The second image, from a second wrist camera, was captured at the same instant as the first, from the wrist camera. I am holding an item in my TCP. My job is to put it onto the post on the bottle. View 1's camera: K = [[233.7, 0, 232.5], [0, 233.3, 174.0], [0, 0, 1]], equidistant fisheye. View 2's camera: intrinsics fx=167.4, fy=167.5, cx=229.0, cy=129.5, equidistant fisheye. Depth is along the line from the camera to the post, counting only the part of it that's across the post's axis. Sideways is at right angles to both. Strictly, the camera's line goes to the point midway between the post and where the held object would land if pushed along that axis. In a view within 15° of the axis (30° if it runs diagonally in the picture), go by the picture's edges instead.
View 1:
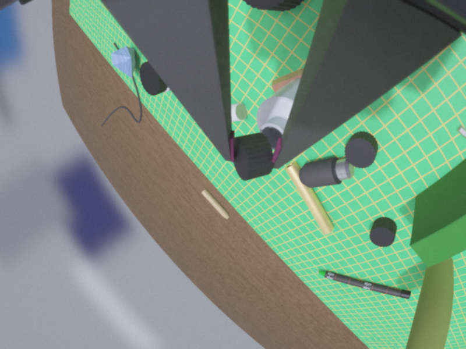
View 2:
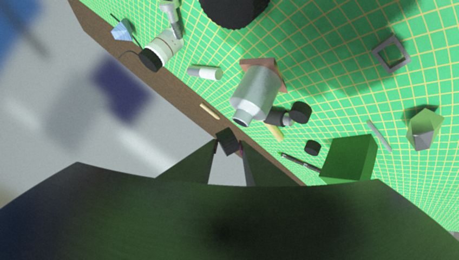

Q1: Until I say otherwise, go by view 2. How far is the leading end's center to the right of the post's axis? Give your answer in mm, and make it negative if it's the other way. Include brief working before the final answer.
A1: Leading end at [234, 138], post at [239, 122]
Gap along the axis ≈ 17.5 mm
Pushed straight on, it lands at [242, 124]
Its miss has a component of 2.4 px to the right
Scale that way ≈ 0.94 px/mm
Offset = 2.4 / 0.94 = 2.6 mm
Answer: 2.6
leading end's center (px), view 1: [262, 153]
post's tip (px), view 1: [272, 137]
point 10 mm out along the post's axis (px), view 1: [265, 145]
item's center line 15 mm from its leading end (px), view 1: [240, 158]
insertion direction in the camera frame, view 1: [0.58, -0.59, 0.57]
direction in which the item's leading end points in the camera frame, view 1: [0.93, -0.23, 0.30]
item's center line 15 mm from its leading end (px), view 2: [221, 144]
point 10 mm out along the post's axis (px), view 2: [235, 130]
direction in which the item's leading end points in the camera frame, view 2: [0.88, -0.45, 0.14]
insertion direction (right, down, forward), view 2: [0.48, -0.85, 0.20]
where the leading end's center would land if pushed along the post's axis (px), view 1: [275, 139]

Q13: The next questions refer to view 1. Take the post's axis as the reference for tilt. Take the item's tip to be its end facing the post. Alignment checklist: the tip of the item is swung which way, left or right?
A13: right

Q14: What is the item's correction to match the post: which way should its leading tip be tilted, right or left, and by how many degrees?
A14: Left, 30 degrees
